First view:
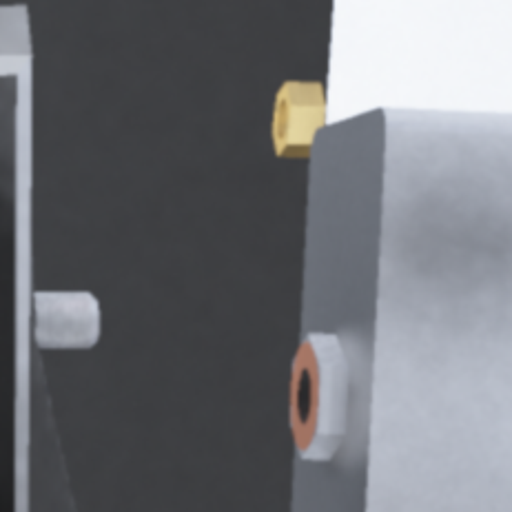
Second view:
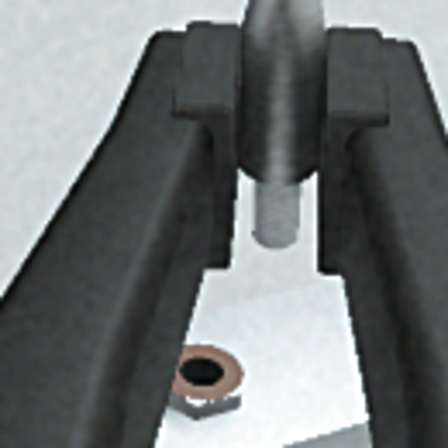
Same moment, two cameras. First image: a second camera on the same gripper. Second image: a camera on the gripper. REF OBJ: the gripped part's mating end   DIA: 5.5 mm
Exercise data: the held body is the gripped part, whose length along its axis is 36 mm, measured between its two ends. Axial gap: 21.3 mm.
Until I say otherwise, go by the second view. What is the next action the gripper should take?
Swing the gripped part's back end 4° right, pivoting on its leading end. Move the gripped part 7 mm left and 1 mm closer to the camera. Then slide it straight in.
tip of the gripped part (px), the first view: (96, 320)
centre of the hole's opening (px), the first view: (304, 396)
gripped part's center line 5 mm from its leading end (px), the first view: (46, 320)
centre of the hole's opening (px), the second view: (201, 371)
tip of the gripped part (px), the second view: (275, 240)
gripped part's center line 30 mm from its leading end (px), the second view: (284, 15)
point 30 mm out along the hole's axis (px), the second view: (221, 177)
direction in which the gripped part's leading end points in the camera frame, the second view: [0.01, 0.87, 0.49]
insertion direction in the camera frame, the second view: [-0.07, 0.87, 0.49]
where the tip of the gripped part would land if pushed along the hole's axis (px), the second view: (257, 373)
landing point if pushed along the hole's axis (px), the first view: (315, 331)
